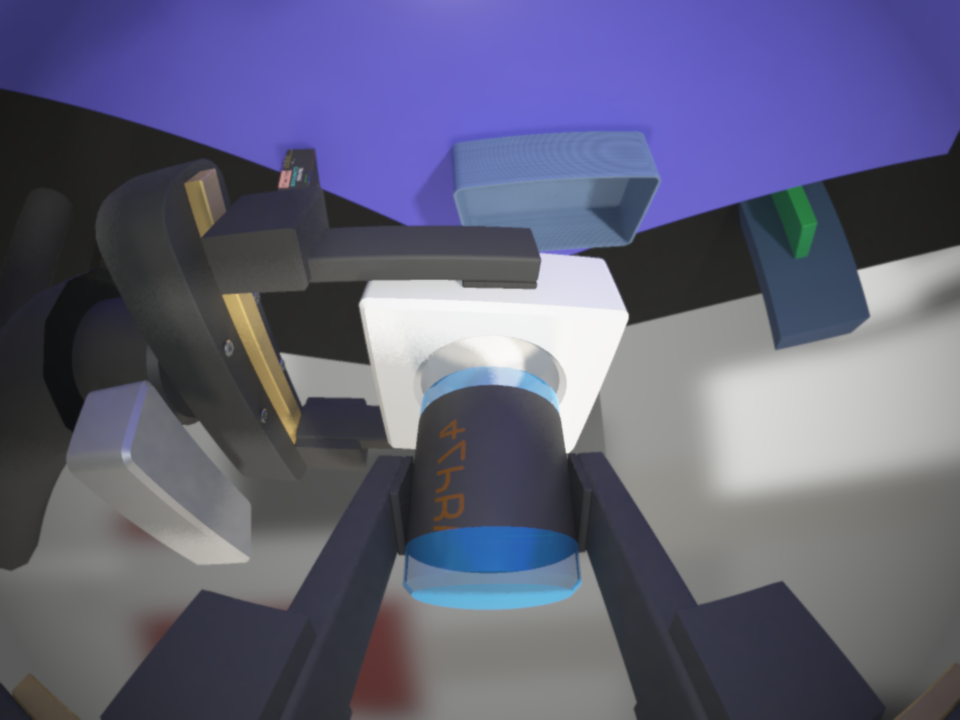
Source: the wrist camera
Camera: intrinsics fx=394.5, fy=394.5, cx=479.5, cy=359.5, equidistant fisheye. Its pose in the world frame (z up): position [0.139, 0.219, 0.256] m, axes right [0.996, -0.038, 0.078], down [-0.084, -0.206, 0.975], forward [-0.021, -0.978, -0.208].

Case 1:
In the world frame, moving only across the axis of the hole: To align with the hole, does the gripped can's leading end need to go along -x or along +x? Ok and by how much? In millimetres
0.2 mm +x

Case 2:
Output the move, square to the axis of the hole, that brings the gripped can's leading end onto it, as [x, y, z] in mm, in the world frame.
[0.2, -1.1, 0.7]

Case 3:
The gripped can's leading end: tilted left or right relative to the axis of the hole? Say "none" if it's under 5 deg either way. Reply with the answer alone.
none

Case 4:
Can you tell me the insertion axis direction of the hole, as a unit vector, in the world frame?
[0.05, -0.53, -0.85]

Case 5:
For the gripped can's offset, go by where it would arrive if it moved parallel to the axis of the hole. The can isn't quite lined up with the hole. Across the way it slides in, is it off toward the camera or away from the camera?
toward

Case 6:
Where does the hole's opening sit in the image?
(490, 392)

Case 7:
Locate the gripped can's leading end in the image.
(489, 407)

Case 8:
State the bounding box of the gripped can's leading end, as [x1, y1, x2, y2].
[428, 366, 550, 440]

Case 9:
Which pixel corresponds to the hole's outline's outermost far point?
(490, 431)

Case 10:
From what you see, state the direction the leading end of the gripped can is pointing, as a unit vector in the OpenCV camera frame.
[0.00, -0.72, 0.70]

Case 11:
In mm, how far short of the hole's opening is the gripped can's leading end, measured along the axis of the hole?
6.8 mm

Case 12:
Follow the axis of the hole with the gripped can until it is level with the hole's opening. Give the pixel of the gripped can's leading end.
(489, 389)
